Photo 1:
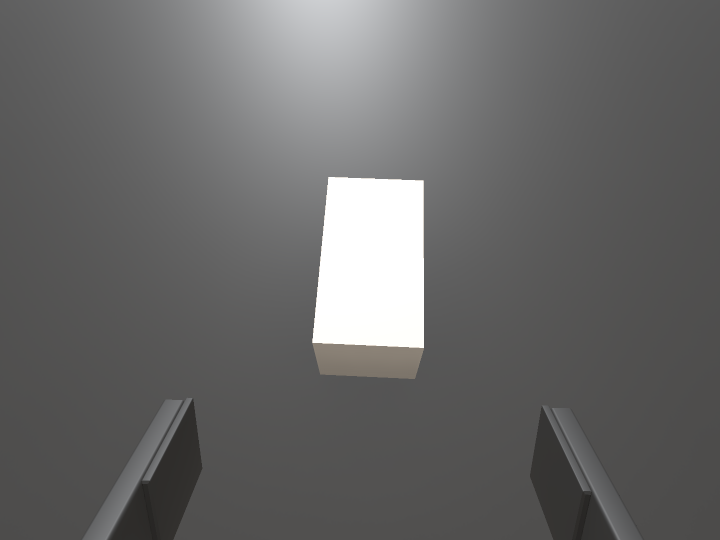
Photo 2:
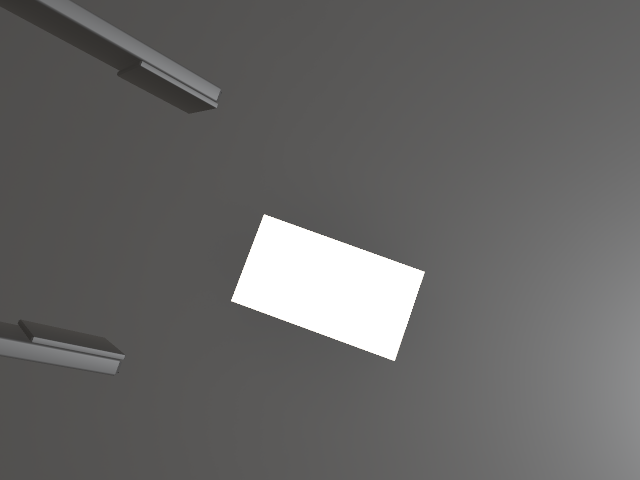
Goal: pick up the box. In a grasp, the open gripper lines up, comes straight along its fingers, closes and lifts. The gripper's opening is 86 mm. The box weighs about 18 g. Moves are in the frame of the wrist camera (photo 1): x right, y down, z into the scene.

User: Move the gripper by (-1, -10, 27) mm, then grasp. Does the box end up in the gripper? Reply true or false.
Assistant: false

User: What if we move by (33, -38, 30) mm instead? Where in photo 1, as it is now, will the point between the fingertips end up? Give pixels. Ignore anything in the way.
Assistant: (469, 284)

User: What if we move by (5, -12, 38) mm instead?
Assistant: (378, 365)

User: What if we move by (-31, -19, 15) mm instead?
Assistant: (256, 353)

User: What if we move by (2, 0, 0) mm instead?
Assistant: (373, 436)

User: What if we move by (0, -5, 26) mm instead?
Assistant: (364, 392)

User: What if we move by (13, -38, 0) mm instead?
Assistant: (418, 287)

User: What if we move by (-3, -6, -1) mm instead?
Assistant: (352, 415)
